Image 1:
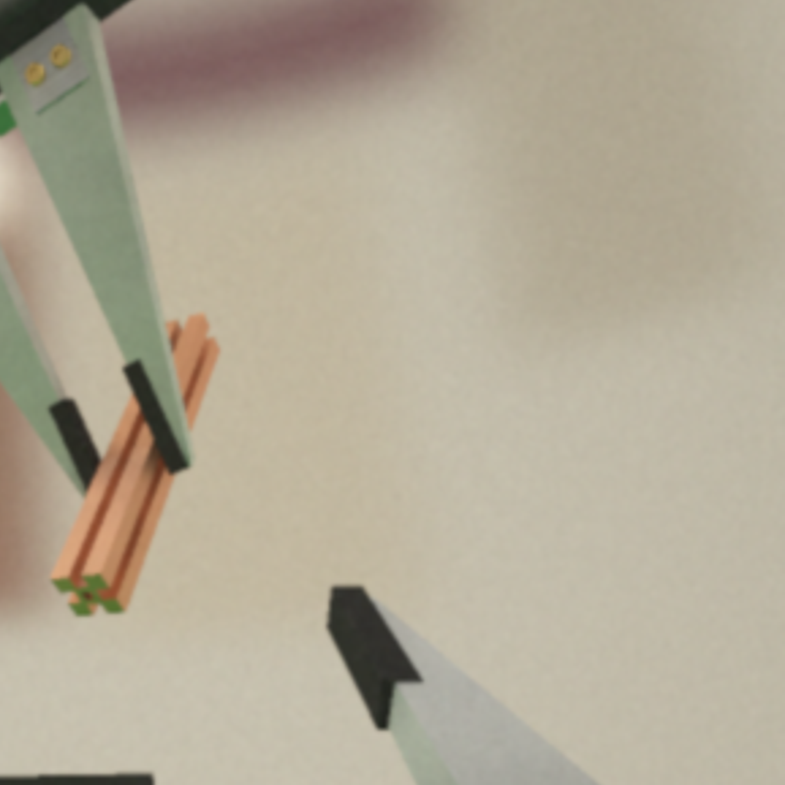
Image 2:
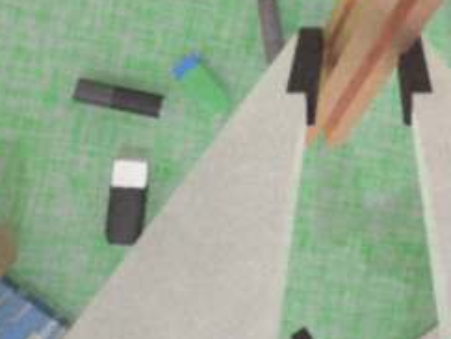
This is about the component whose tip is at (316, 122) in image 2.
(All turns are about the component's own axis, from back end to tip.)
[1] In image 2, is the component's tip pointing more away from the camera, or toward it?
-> Away
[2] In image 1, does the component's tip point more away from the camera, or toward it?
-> Toward
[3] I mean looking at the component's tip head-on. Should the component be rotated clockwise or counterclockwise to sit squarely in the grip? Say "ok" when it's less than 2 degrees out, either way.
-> Counterclockwise
